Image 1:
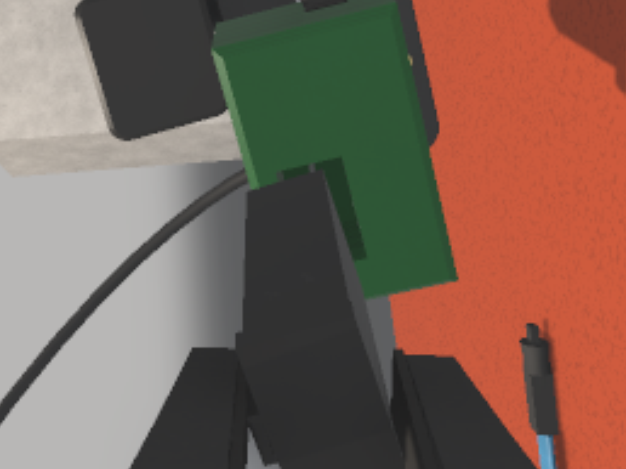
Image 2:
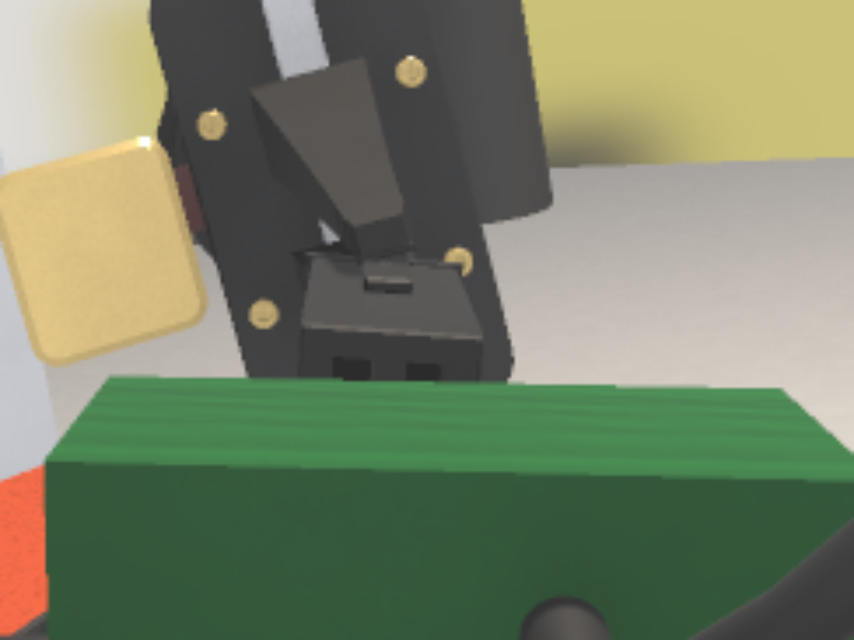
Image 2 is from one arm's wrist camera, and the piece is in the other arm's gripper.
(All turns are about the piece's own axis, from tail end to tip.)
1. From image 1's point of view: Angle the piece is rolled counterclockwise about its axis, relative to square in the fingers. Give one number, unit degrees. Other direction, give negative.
18
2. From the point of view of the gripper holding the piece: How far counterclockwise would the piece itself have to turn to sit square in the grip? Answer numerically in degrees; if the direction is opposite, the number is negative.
-18
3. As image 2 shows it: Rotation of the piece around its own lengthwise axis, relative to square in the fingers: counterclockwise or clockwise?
clockwise
